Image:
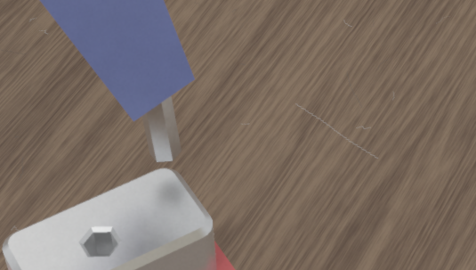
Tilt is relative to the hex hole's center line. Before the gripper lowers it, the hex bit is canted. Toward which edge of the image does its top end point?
Left
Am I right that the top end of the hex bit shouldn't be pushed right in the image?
No
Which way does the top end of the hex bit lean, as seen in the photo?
Left
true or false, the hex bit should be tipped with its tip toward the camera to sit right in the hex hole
false
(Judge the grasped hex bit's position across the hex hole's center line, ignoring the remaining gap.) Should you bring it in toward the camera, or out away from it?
In toward the camera
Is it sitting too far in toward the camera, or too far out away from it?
Too far out away from it
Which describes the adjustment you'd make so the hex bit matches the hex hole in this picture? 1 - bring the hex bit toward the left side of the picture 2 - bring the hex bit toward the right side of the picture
1
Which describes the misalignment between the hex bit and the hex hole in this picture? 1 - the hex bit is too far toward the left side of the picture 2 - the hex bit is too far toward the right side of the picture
2
